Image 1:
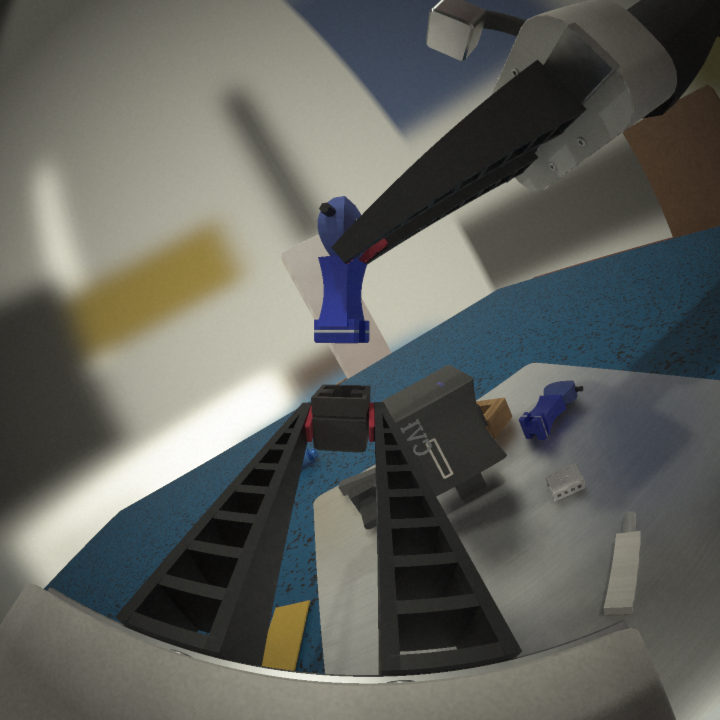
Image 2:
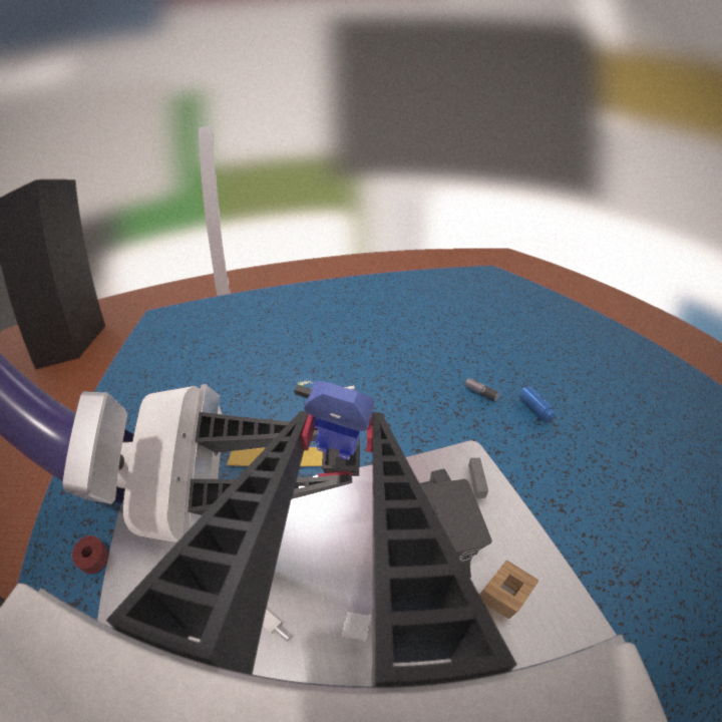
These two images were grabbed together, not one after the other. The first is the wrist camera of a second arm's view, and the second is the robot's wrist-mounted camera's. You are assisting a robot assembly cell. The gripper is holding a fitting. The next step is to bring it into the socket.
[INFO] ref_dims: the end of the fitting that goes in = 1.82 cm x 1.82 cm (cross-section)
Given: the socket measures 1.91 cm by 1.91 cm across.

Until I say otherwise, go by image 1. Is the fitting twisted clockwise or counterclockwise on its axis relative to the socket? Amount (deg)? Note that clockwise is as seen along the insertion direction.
15 degrees clockwise
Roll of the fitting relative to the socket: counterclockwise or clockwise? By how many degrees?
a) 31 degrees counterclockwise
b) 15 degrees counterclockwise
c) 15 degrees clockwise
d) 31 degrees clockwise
c
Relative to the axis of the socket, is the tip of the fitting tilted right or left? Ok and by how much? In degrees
1 degree left
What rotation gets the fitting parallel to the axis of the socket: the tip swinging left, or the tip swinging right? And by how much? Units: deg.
1 degree right
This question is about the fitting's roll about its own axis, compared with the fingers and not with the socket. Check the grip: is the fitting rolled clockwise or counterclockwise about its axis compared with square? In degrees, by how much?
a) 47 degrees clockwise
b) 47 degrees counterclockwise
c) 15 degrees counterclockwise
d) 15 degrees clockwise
d
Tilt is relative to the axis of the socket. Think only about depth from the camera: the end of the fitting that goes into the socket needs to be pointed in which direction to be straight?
Away from the camera
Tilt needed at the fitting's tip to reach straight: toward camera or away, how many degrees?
Away, 5°
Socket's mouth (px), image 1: (342, 391)
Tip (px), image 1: (342, 342)
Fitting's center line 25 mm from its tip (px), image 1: (343, 285)
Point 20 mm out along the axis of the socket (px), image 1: (341, 346)
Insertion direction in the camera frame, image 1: [0.00, 0.99, 0.17]
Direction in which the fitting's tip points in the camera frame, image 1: [-0.01, 1.00, 0.08]
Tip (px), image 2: (337, 441)
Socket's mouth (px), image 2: (340, 450)
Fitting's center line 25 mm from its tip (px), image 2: (338, 426)
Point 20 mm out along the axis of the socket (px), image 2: (338, 441)
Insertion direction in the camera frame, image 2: [0.02, 0.52, 0.85]
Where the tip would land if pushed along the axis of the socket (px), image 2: (340, 451)
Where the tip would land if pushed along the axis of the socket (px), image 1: (343, 391)
